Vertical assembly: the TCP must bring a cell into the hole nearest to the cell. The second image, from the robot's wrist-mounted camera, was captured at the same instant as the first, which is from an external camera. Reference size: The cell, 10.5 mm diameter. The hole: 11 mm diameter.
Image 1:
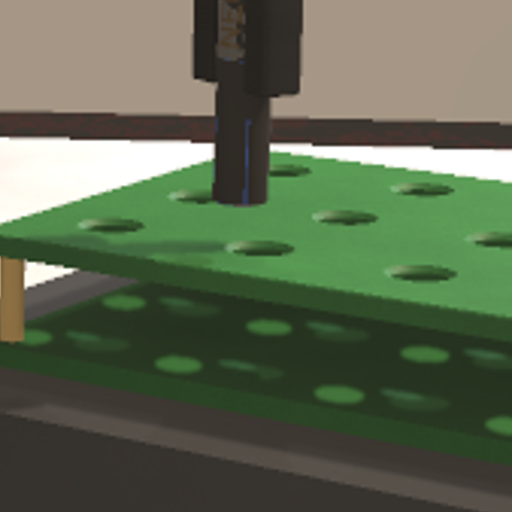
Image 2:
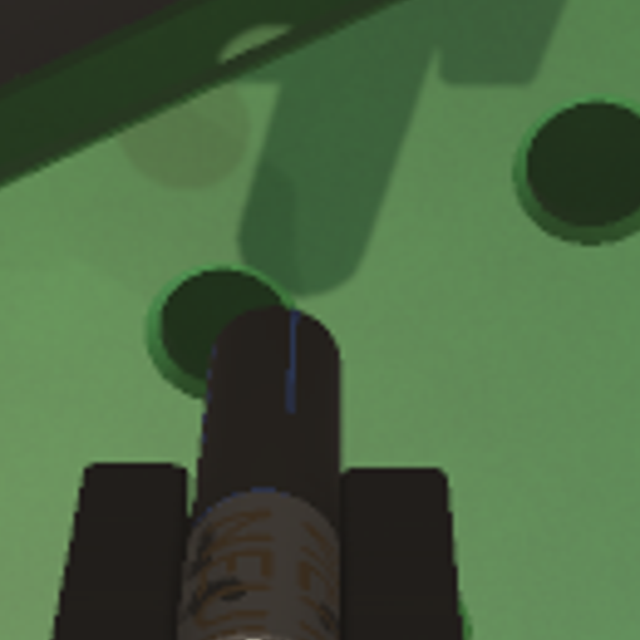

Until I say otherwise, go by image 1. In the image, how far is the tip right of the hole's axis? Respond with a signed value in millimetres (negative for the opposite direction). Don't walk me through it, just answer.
-4.1
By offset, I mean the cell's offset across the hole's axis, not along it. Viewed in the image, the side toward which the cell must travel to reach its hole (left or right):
Right
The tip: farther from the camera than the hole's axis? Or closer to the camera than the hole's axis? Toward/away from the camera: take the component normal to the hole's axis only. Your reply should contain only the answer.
farther
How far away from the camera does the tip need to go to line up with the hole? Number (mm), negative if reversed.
-2.7
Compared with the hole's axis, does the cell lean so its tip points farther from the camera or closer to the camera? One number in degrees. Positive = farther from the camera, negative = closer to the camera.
0.4
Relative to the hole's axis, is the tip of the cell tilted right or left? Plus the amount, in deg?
left, 0.2°
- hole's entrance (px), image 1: (260, 248)
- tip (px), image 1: (239, 201)
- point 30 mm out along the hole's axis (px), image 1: (265, 90)
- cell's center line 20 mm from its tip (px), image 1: (243, 96)
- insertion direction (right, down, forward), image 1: [0.00, 0.96, 0.28]
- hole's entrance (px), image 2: (224, 334)
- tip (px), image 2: (275, 362)
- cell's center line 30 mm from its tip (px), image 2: (262, 576)
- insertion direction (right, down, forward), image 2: [0.01, -0.43, 0.90]
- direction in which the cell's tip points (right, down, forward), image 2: [0.02, -0.43, 0.90]
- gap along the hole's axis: 8.4 mm
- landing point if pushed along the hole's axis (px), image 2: (277, 314)
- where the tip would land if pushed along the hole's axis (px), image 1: (238, 244)
